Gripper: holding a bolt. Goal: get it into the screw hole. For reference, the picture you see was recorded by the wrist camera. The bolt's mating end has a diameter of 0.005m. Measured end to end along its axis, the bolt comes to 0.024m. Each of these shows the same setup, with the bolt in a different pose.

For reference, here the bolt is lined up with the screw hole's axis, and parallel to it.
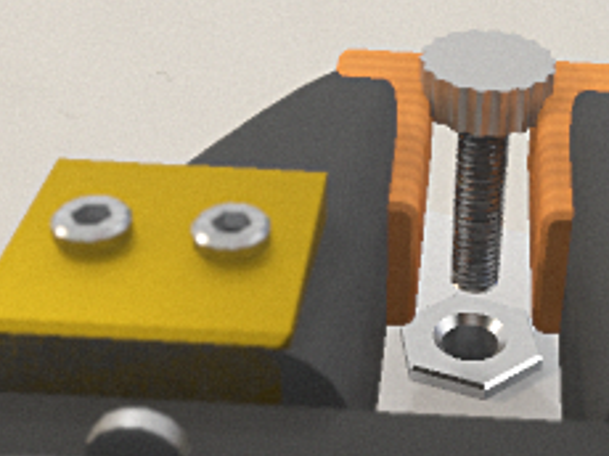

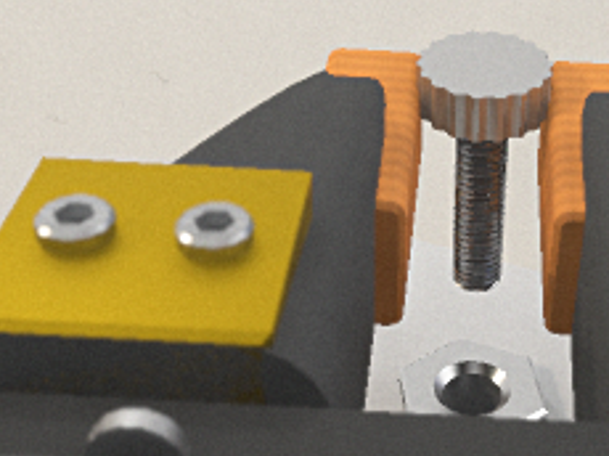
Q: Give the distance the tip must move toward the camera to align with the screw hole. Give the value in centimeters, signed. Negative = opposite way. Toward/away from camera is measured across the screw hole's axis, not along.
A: 0.73
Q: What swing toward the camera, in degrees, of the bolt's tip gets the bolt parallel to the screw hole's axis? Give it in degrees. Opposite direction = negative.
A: 0.3
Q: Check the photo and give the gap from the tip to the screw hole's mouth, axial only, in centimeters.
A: 0.80 cm
